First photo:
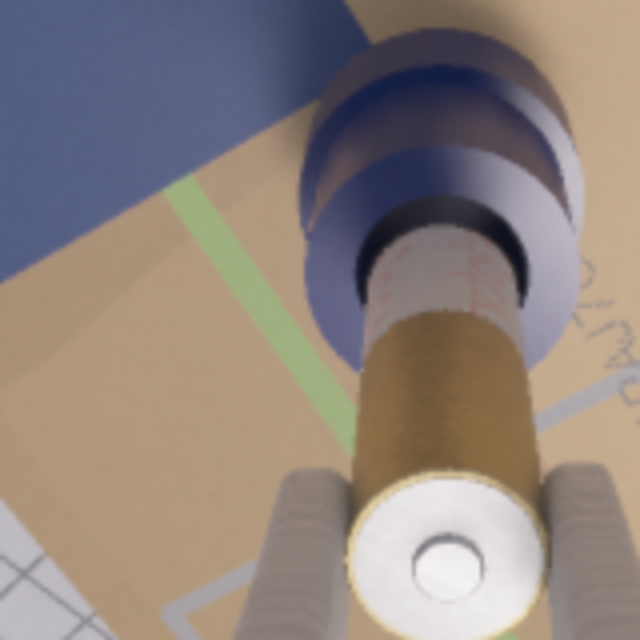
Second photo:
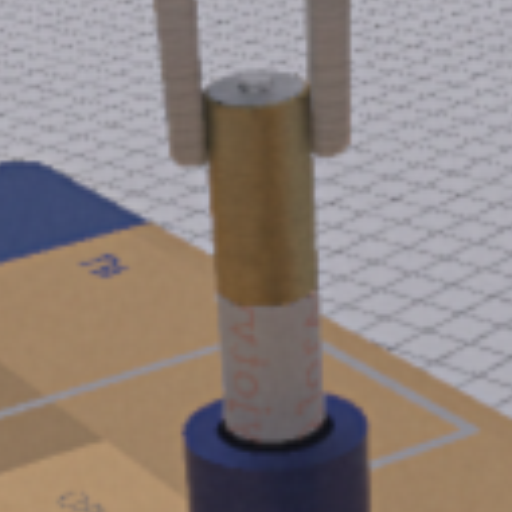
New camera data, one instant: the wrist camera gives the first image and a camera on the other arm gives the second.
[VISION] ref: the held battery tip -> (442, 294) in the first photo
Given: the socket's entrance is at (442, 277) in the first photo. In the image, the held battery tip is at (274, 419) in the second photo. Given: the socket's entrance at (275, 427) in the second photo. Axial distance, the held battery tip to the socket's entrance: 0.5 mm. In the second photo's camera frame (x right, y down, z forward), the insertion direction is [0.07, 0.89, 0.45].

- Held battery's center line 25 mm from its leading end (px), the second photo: (265, 260)

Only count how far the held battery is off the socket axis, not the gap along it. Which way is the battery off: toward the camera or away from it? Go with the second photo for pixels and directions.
Away from the camera, 1.6 mm.
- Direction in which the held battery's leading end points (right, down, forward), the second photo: [0.07, 0.87, 0.50]
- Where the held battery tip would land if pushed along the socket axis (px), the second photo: (274, 422)
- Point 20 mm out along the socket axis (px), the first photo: (443, 371)
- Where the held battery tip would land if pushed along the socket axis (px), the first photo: (442, 292)

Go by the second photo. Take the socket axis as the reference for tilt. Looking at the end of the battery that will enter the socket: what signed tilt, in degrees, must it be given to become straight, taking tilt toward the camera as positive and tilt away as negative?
3°
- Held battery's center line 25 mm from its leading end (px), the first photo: (444, 405)
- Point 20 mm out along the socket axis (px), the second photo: (268, 298)
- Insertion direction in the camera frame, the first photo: [-0.02, -0.44, 0.90]
